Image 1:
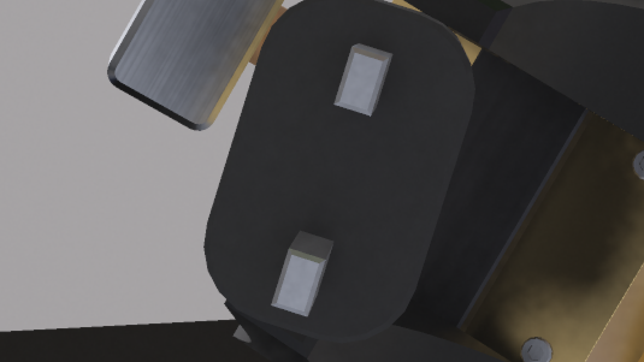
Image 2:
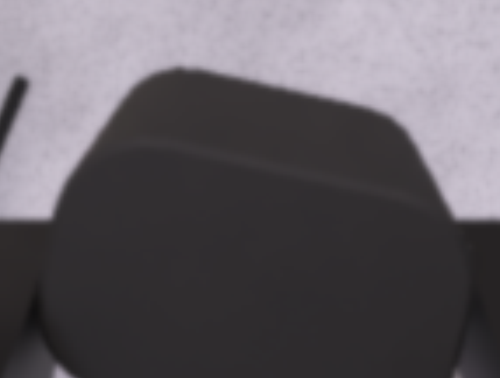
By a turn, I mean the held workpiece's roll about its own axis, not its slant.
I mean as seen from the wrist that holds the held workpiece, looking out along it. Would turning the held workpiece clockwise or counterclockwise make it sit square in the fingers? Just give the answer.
counterclockwise
